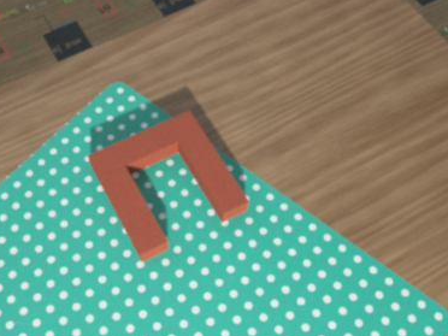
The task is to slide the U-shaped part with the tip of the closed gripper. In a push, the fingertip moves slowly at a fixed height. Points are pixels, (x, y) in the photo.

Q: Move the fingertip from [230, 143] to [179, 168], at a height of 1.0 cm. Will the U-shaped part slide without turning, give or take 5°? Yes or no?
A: Yes
